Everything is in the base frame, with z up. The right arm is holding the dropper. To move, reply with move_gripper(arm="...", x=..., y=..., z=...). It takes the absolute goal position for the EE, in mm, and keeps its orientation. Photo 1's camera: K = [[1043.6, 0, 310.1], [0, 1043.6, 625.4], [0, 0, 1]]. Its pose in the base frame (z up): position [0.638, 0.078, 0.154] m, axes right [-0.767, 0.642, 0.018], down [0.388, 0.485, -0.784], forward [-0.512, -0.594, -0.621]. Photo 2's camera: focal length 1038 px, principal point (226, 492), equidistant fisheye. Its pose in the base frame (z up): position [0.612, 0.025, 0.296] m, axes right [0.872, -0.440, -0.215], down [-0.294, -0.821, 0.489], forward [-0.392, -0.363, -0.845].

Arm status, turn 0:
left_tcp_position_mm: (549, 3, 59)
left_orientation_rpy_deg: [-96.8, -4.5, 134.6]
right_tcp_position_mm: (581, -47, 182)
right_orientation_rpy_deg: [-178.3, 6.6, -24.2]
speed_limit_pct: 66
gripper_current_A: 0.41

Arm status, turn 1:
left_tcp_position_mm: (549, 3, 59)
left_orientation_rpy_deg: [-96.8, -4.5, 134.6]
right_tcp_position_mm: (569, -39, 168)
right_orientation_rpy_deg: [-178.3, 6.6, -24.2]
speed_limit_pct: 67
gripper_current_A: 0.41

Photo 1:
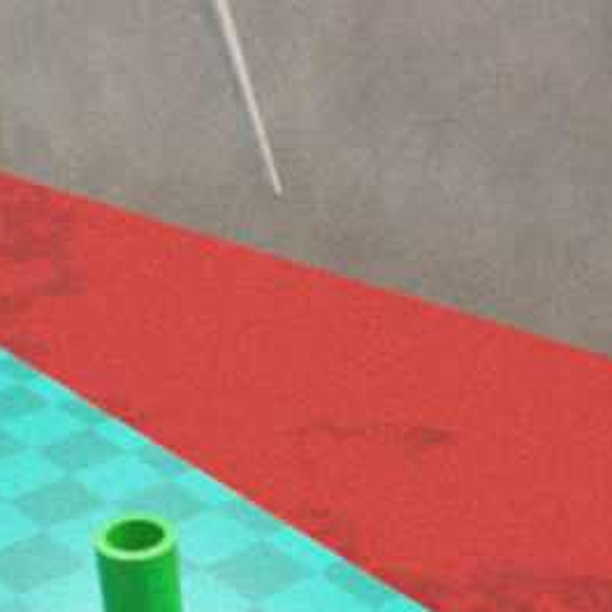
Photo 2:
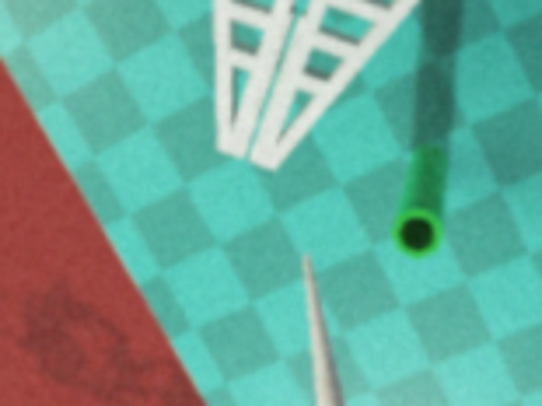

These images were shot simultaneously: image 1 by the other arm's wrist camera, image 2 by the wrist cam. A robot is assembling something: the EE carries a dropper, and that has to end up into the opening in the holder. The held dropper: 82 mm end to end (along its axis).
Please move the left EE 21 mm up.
move_gripper(arm="left", x=549, y=3, z=80)

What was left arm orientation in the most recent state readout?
[-96.8, -4.5, 134.6]

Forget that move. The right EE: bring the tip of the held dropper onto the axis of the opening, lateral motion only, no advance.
move_gripper(arm="right", x=582, y=-53, z=168)
